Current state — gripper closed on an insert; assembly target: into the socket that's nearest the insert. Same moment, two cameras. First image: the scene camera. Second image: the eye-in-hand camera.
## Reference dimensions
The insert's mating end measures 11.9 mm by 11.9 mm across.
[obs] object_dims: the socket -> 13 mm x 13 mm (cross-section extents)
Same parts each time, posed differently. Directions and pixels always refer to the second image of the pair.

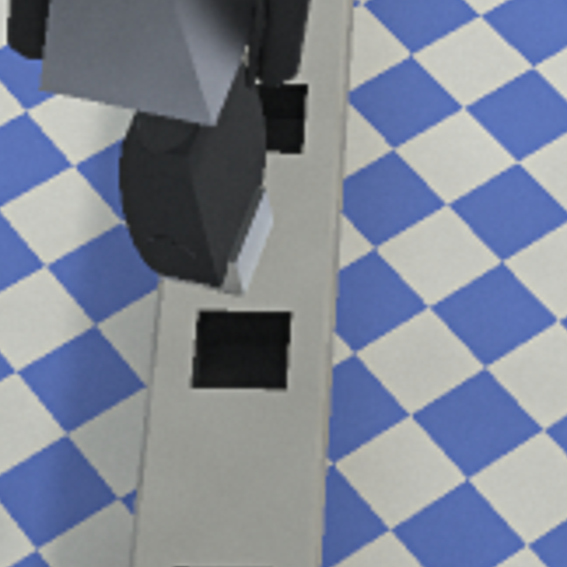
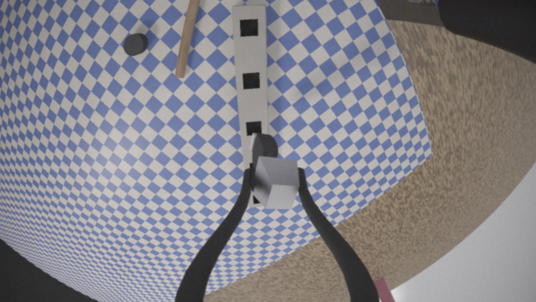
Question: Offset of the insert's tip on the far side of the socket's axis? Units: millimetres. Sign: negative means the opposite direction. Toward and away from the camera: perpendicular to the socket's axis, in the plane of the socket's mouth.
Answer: 0

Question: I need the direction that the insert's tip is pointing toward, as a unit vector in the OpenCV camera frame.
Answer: [-0.24, -0.50, 0.83]

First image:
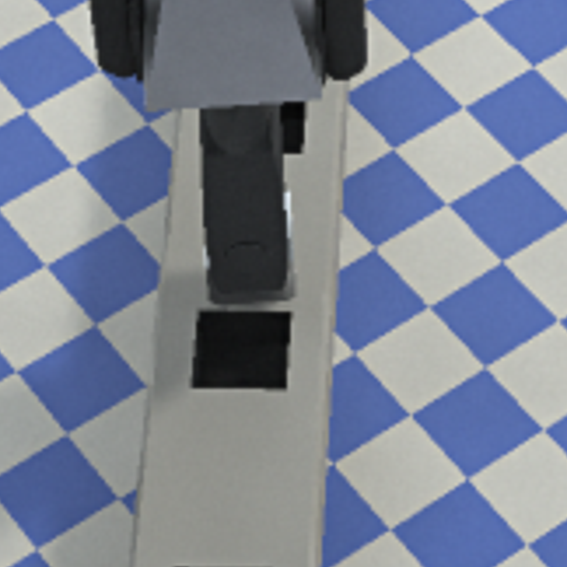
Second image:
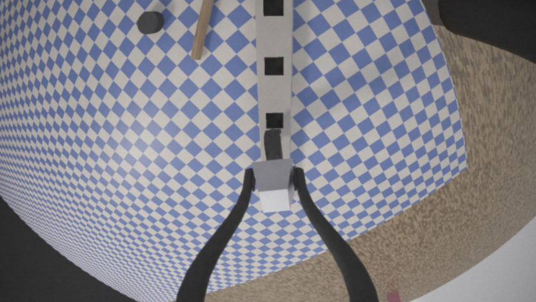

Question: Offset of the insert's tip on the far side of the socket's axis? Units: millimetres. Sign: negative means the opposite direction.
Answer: +11

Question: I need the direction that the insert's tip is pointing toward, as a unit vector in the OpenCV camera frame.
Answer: [-0.02, -0.58, 0.82]

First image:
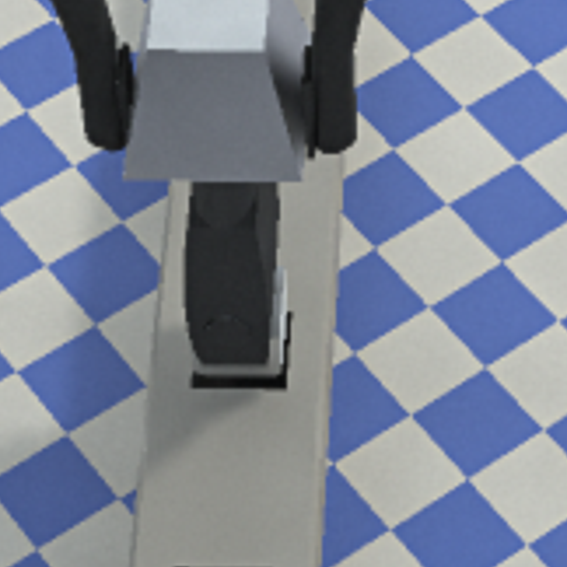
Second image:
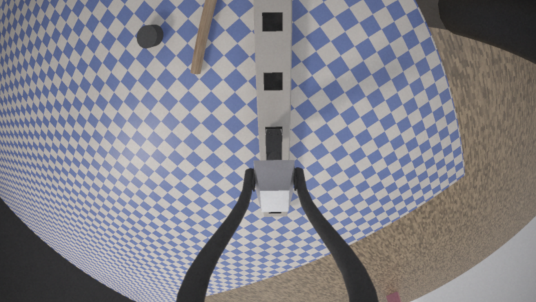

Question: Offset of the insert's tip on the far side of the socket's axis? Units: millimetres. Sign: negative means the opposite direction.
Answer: 0

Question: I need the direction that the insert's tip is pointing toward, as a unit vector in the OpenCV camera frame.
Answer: [-0.02, -0.58, 0.81]

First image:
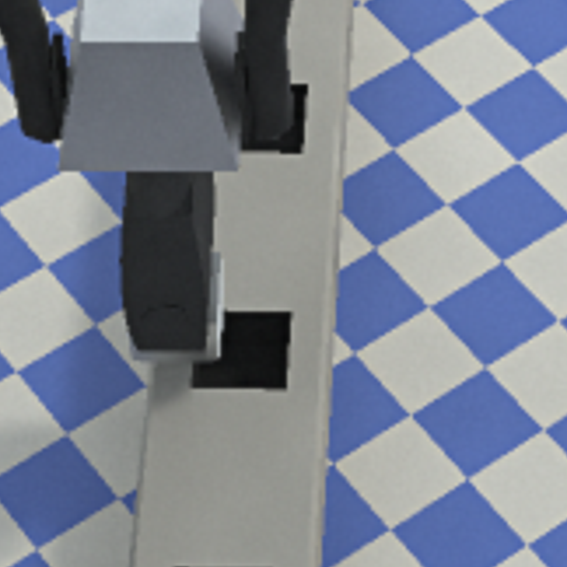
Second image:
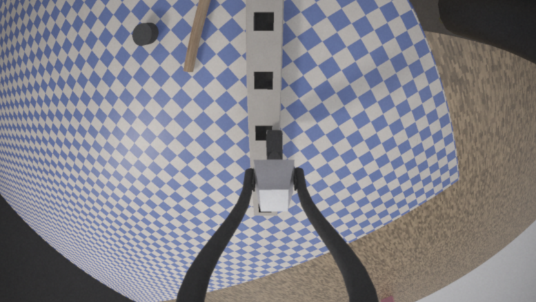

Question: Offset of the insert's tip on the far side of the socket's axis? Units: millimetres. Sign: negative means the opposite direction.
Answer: +1

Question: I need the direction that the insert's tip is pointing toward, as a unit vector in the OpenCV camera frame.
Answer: [0.00, -0.56, 0.83]

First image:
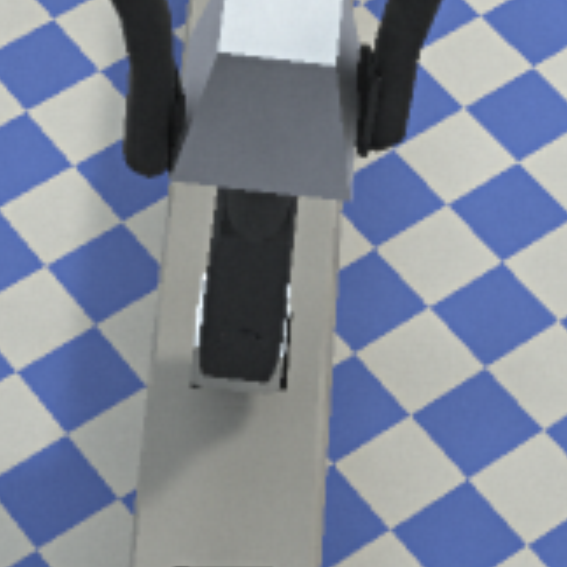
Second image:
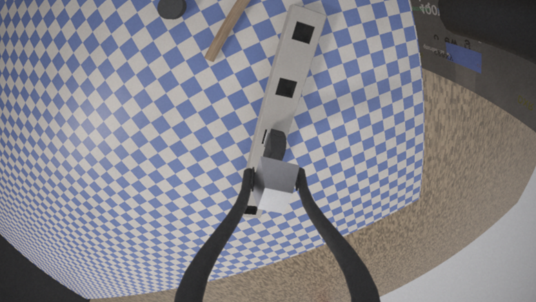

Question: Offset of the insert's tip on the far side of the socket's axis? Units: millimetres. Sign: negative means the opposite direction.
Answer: -4

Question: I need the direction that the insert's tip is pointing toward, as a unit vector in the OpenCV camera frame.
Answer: [-0.02, -0.58, 0.82]
